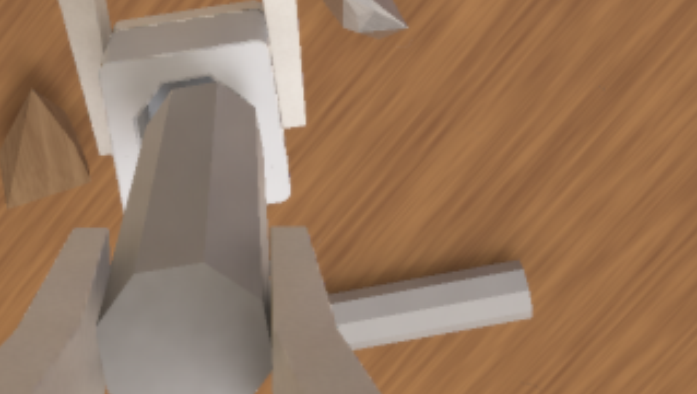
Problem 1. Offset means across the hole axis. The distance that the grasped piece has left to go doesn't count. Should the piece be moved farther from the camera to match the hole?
Yes
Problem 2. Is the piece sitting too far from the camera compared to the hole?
No
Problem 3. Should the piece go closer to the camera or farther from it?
Farther
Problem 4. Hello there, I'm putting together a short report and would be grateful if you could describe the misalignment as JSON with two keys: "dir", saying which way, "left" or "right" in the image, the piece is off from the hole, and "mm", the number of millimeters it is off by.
{"dir": "right", "mm": 1.7}
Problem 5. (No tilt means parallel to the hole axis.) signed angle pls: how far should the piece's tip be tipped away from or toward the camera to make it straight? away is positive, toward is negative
-3°
